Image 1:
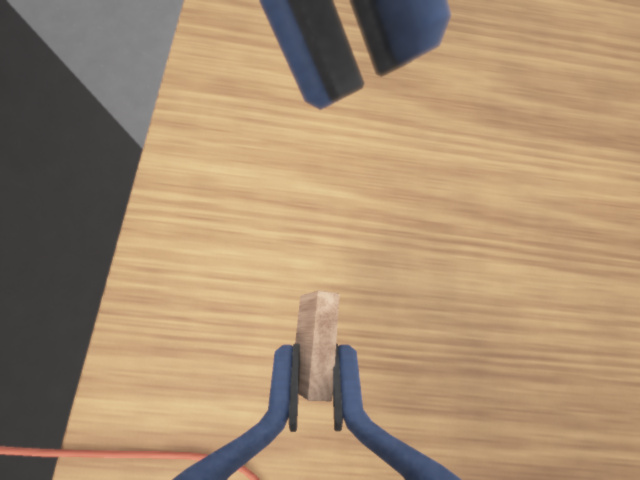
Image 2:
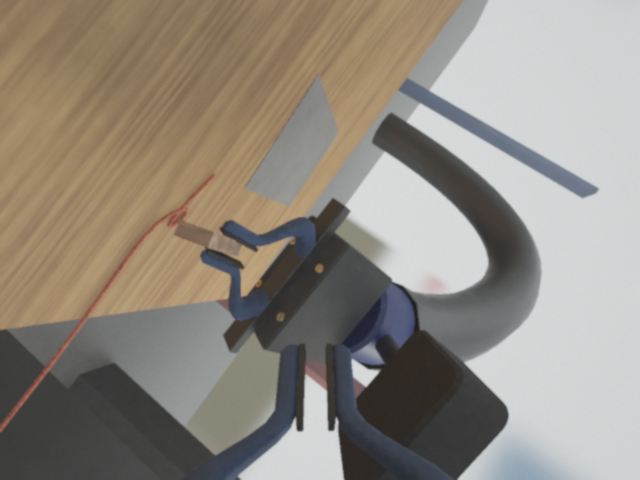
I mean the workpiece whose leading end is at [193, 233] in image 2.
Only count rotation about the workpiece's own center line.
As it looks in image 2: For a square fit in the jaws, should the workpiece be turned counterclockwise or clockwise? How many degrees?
21° clockwise
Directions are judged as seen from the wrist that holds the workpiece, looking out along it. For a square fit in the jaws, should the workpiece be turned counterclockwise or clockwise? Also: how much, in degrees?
21° counterclockwise
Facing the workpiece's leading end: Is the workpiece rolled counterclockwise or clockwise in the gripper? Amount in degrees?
21° counterclockwise
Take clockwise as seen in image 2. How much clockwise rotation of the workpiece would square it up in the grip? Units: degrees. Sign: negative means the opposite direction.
21
